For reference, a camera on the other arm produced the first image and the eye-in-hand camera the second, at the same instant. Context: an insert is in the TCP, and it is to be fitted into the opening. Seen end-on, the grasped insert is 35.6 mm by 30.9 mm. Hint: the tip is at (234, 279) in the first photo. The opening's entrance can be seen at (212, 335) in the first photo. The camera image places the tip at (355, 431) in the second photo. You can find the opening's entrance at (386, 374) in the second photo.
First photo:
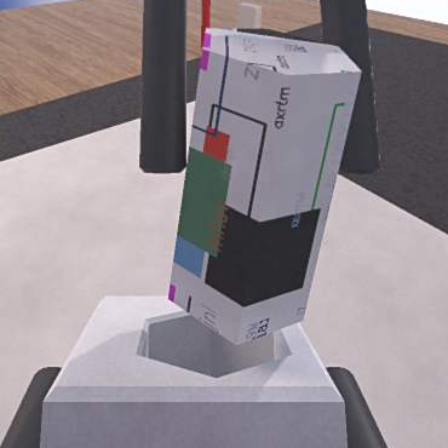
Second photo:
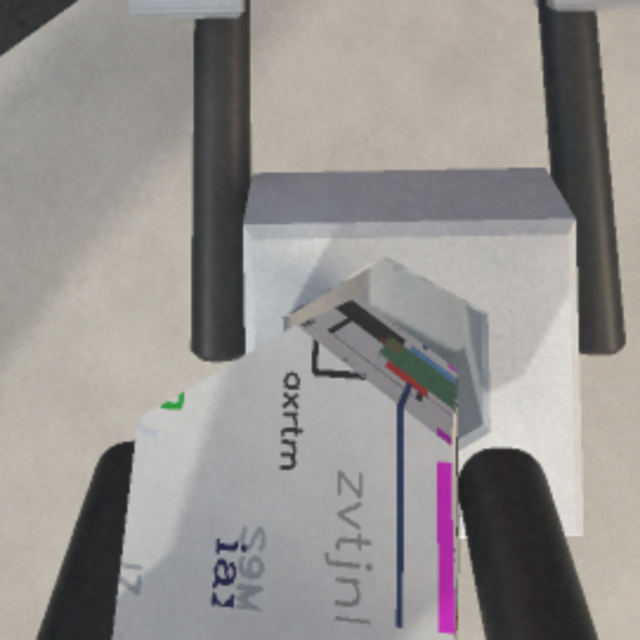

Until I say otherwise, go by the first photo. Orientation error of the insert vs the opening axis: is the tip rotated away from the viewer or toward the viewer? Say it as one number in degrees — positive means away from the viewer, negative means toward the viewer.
27

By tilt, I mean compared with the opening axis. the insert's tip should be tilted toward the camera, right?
yes
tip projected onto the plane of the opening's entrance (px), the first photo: (235, 333)
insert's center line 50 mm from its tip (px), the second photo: (301, 521)
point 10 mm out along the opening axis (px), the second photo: (391, 416)

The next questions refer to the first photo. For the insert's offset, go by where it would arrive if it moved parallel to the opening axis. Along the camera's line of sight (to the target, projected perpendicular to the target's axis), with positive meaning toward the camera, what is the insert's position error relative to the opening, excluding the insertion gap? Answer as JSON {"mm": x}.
{"mm": -1.3}

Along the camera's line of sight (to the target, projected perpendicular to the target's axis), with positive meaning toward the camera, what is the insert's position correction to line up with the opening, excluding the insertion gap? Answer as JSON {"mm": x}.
{"mm": 1.3}

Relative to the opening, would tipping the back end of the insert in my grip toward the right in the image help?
No

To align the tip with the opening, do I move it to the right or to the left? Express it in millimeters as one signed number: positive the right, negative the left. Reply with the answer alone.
-5.5

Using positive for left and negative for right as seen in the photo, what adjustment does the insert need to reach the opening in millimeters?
+5.5 mm

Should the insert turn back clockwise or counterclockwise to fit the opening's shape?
counterclockwise

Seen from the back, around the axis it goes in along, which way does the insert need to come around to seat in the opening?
Counterclockwise
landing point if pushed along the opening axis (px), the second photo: (353, 380)
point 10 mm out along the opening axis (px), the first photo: (211, 288)
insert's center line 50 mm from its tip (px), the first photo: (268, 90)

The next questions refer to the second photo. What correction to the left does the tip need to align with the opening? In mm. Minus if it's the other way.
-5.6

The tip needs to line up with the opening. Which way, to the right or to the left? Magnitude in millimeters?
right, 5.6 mm
